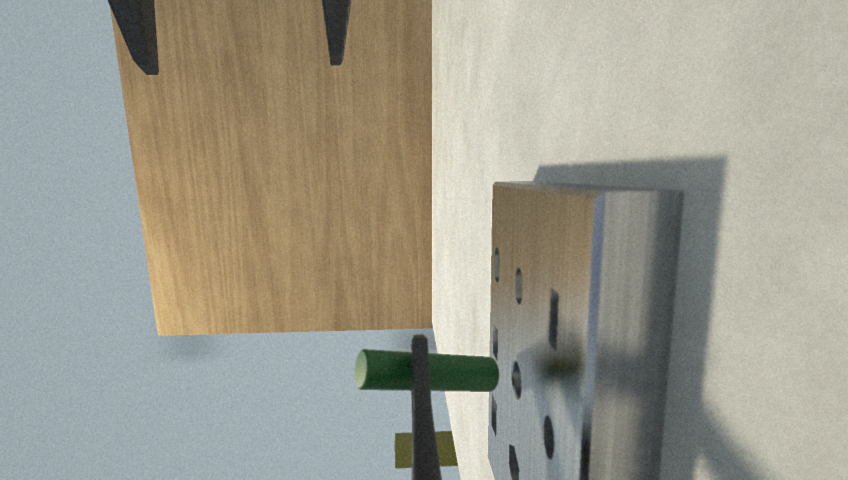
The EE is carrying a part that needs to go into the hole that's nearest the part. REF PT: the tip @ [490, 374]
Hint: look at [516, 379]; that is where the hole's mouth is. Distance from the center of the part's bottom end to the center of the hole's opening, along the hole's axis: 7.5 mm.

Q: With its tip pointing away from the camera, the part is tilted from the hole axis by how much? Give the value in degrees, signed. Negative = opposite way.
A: +25
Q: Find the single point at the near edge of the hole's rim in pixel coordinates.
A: [520, 379]
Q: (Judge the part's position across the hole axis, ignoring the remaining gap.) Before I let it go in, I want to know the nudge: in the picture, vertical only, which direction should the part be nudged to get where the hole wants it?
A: Down
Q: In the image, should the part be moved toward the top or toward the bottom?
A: Bottom
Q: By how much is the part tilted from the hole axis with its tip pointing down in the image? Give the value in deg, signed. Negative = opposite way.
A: +3
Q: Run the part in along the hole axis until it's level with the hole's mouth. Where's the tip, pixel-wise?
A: [514, 373]
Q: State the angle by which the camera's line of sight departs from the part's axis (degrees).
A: 54
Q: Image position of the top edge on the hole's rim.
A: [514, 360]
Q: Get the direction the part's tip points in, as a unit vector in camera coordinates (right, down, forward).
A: [0.88, 0.17, 0.43]
